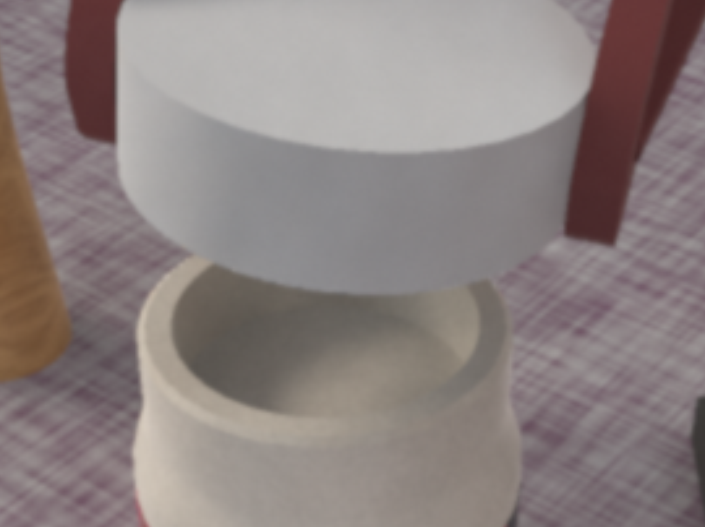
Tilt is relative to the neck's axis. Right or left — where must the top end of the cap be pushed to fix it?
It must be pushed to the left.
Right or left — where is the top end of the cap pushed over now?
It is pushed over to the right.
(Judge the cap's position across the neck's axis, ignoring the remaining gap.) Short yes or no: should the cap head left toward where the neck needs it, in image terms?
Yes
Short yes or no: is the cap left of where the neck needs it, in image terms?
No
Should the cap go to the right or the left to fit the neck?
It should go to the left.
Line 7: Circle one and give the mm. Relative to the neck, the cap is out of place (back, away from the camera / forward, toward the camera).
Forward, toward the camera, 2.5 mm
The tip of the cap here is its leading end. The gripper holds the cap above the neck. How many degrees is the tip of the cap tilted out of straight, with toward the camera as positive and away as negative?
+2.3°
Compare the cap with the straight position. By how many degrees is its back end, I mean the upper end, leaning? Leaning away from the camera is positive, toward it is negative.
+2.3°
